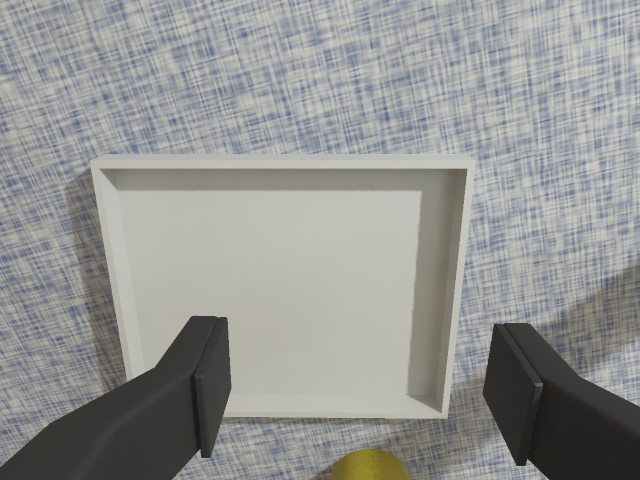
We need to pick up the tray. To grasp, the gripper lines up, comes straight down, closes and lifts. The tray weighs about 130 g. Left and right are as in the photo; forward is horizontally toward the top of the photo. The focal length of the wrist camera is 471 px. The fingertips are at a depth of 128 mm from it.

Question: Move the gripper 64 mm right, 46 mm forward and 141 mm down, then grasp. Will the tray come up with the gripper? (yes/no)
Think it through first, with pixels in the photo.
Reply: Open fingertips: (401, 123) and (536, 126)
Their height above the table: 9 mm
Way in: clear.
Between the pads: nothing. They close 5 mm to the side of it.
Answer: no
